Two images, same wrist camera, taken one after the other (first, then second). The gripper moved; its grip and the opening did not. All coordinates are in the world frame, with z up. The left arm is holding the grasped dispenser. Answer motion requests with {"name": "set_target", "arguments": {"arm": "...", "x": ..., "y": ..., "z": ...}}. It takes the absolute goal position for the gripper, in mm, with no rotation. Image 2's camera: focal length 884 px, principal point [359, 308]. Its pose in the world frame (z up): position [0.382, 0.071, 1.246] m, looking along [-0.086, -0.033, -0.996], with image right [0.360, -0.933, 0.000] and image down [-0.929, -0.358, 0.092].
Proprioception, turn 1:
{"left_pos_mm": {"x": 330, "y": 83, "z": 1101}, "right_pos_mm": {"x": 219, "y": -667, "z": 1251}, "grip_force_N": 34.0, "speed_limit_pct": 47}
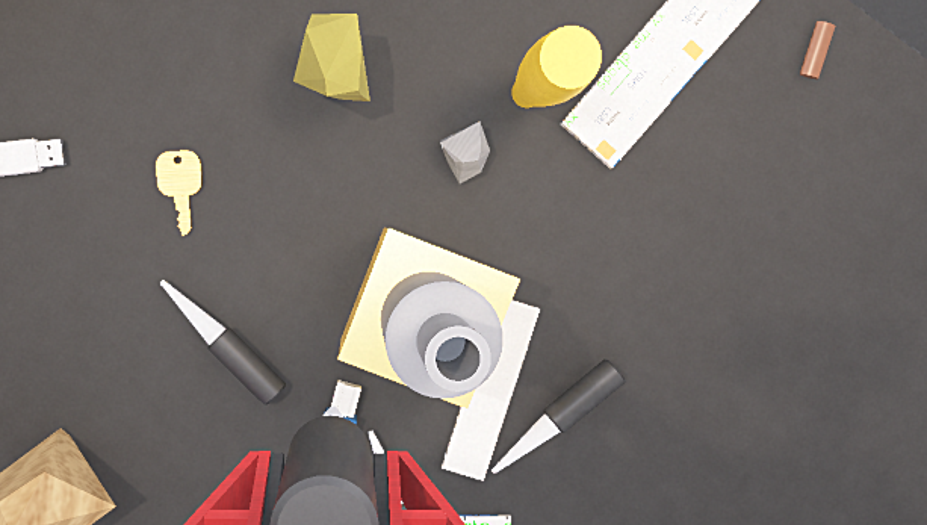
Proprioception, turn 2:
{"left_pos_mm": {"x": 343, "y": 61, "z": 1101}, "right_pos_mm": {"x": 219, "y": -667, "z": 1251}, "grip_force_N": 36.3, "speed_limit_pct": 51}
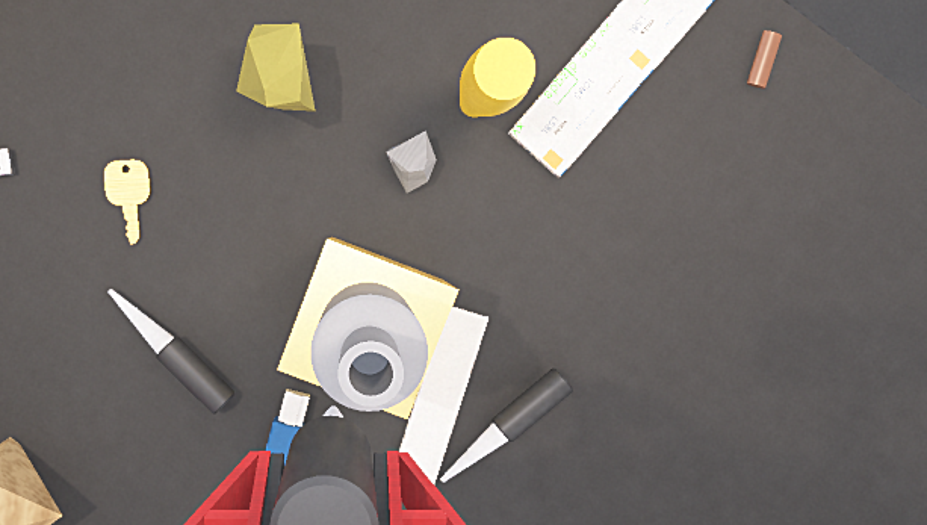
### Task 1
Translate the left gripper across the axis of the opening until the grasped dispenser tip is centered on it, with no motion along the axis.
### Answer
{"name": "set_target", "arguments": {"arm": "left", "x": 345, "y": 52, "z": 1101}}

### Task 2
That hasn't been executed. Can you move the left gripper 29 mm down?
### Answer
{"name": "set_target", "arguments": {"arm": "left", "x": 343, "y": 61, "z": 1072}}
